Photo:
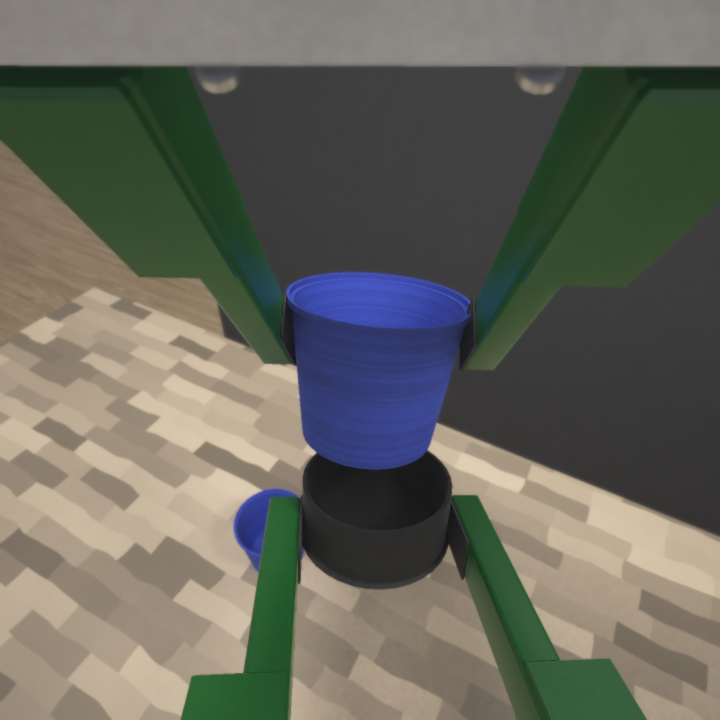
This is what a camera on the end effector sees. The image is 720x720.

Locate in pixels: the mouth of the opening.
[377, 477]

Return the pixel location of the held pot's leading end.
[366, 429]

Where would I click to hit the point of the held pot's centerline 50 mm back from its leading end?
[379, 302]

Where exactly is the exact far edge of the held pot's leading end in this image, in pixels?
[368, 399]

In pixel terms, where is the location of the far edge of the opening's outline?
[378, 437]

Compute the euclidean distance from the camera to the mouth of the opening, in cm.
18.3 cm

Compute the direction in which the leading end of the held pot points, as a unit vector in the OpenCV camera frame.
[-0.08, 0.91, 0.41]

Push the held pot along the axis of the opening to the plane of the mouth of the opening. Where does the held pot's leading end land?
[365, 455]

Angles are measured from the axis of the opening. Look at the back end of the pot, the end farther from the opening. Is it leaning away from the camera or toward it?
Away

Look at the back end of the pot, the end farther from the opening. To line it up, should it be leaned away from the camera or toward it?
Toward it

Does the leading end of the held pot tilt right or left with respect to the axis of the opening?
Left

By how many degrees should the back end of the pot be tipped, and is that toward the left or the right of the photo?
3°, toward the left.

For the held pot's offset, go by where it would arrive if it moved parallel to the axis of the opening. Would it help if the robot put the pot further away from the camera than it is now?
No
